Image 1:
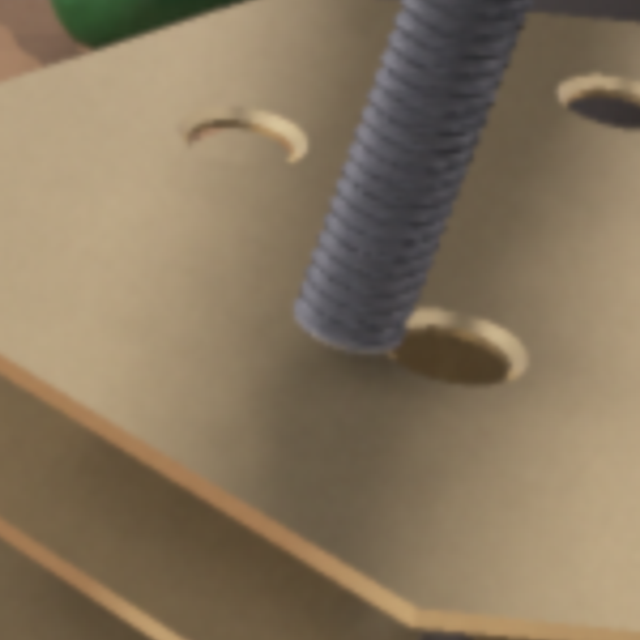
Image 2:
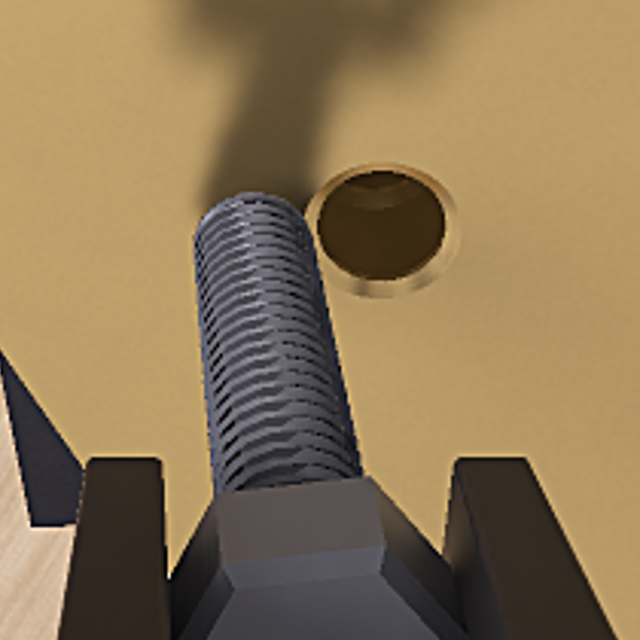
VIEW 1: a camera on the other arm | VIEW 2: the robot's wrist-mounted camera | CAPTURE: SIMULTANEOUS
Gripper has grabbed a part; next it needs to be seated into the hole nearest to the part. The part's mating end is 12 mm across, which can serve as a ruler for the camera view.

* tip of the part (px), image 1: (346, 326)
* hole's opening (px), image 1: (453, 347)
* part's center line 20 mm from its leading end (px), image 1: (413, 147)
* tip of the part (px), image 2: (252, 242)
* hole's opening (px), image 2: (381, 232)
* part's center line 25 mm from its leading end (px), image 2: (275, 397)
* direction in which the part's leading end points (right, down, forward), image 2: [-0.02, -0.44, 0.90]
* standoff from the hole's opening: 2.9 mm
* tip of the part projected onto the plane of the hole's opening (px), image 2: (252, 226)
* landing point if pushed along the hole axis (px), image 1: (340, 351)
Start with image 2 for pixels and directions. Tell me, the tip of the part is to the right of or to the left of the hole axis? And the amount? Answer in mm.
12.7 mm left
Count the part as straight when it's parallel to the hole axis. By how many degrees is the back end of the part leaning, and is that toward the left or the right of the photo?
6°, toward the right.
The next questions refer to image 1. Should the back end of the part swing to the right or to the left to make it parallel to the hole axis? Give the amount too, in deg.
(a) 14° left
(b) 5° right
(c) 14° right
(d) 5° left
d
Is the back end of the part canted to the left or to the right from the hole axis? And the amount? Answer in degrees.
5° right
